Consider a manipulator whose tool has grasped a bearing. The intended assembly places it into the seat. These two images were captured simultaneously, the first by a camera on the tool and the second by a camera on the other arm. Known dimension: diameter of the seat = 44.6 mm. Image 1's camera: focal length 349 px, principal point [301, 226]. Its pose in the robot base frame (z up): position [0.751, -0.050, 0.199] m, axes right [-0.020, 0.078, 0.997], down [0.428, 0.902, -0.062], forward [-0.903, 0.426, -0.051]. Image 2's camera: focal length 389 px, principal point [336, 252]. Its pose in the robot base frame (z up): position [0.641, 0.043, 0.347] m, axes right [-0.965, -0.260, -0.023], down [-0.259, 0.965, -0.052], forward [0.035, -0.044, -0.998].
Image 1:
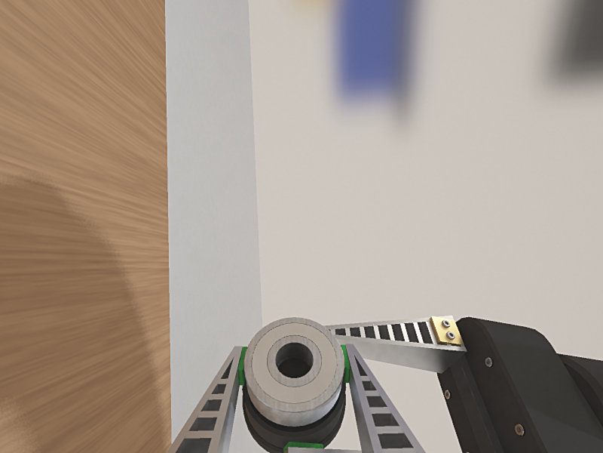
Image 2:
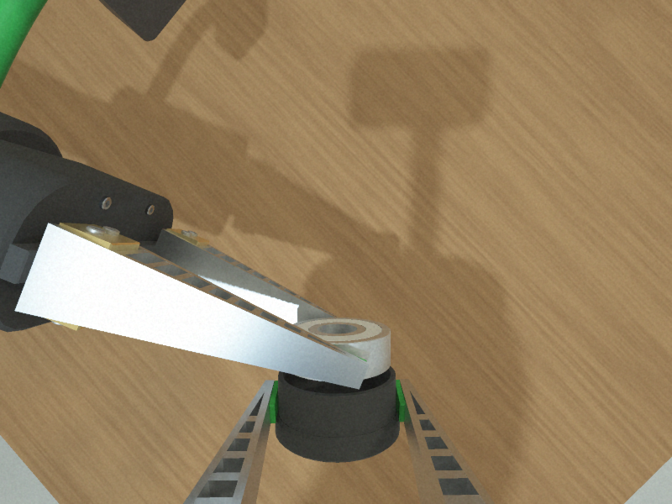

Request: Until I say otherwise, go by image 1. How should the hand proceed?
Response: It's lined up and straight, so slide it straight in.
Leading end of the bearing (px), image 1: [294, 374]
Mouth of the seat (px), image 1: [294, 379]
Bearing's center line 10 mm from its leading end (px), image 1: [294, 364]
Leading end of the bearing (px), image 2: [337, 361]
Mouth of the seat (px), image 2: [336, 372]
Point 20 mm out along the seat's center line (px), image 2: [336, 324]
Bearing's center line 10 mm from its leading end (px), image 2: [337, 338]
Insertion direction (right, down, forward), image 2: [0.01, 1.00, 0.04]
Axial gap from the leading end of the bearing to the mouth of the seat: 4.3 mm
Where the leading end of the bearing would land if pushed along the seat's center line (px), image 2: [337, 372]
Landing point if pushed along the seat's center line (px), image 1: [294, 379]
